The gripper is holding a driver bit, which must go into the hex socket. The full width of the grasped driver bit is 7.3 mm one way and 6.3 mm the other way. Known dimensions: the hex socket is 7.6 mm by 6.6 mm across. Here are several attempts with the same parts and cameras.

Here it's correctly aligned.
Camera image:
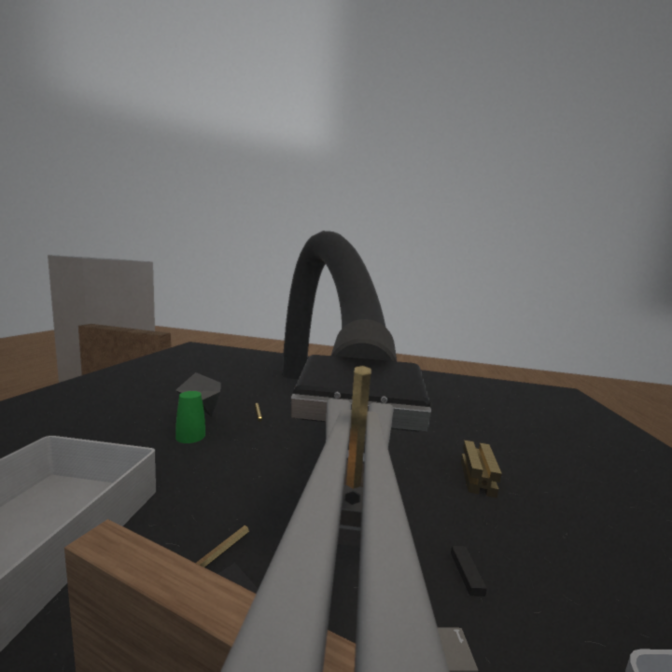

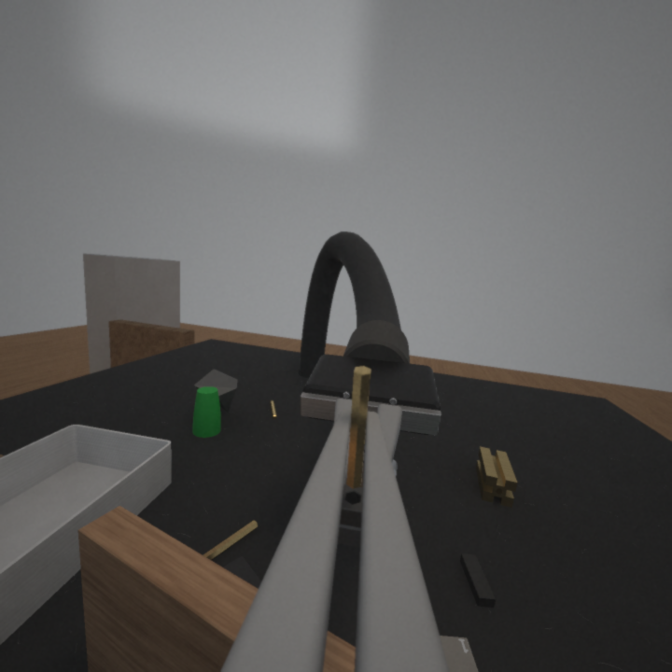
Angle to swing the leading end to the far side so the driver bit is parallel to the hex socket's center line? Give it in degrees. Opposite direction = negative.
0
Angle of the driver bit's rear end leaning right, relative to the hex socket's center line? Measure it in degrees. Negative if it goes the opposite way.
0
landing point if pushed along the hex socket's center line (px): (352, 497)

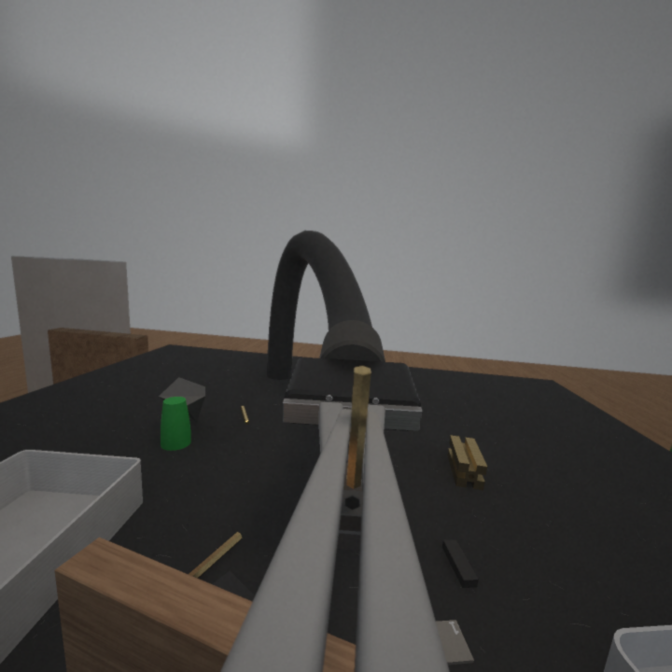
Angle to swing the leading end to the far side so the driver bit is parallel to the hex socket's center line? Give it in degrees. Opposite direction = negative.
0
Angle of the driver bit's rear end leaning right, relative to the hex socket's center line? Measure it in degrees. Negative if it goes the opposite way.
0
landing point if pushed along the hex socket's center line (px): (352, 502)

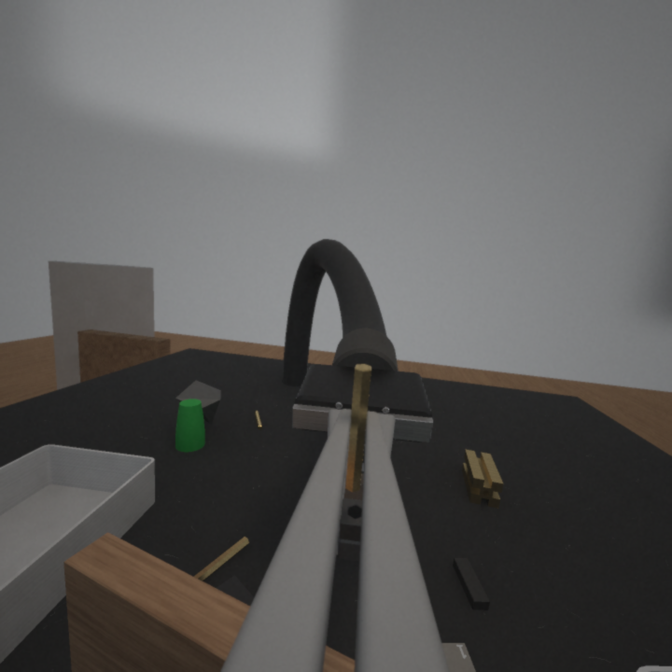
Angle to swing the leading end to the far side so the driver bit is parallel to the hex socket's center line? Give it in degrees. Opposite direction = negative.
+4
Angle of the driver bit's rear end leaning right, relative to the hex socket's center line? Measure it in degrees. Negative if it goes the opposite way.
0
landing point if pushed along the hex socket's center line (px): (351, 510)

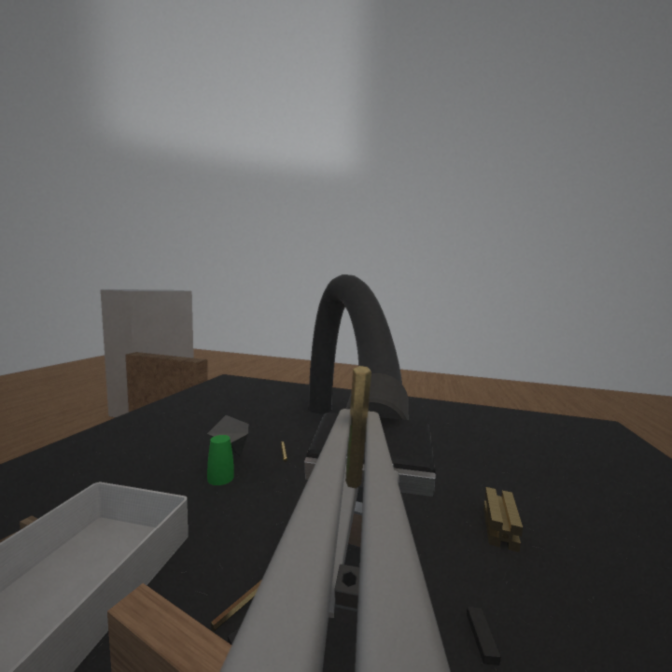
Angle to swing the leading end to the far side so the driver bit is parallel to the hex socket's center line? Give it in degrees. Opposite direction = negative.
-3
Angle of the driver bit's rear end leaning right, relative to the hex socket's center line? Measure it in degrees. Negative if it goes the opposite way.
+3
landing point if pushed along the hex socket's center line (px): (352, 579)

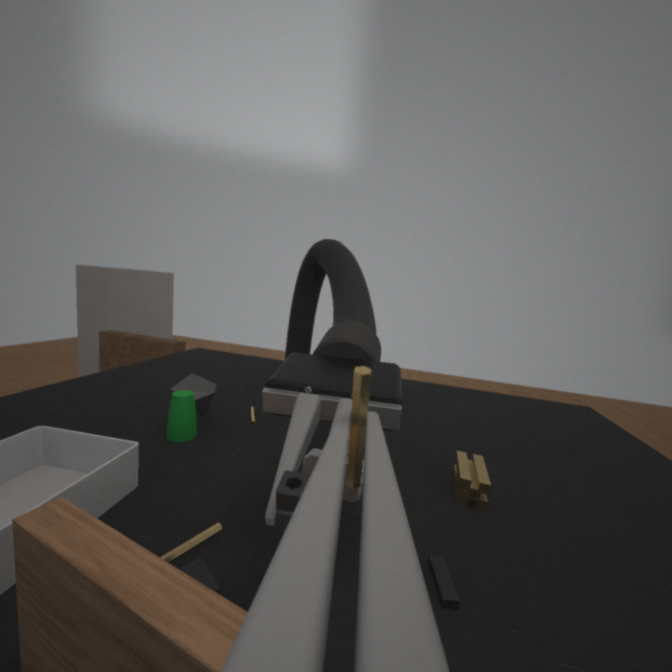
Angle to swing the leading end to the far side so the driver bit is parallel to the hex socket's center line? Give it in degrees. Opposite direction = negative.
-2
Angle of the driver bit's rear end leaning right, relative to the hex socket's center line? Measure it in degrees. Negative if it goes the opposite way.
0
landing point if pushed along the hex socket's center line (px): (353, 485)

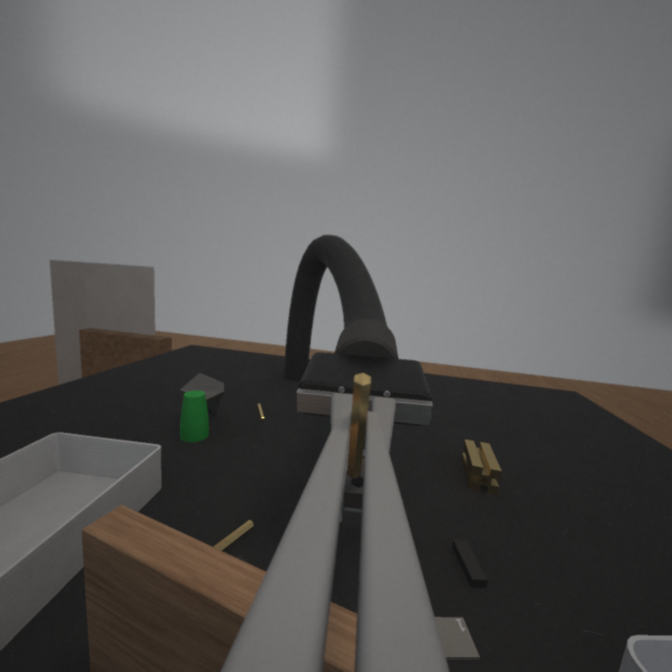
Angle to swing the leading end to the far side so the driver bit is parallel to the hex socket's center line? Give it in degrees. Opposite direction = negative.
-12
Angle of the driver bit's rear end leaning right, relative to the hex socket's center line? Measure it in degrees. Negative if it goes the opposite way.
+1
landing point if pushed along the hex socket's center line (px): (352, 483)

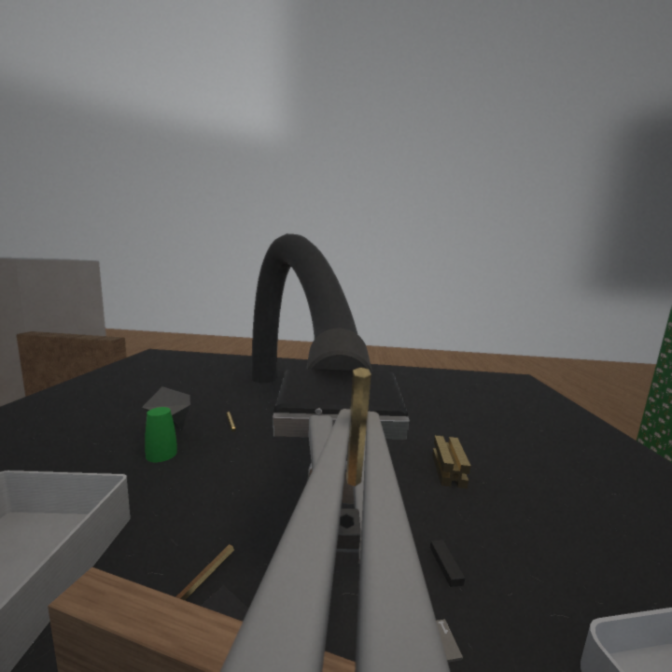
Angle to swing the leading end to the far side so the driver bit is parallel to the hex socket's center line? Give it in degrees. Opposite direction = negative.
-2
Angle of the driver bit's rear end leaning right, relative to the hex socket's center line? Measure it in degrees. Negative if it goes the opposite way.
0
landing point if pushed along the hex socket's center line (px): (350, 517)
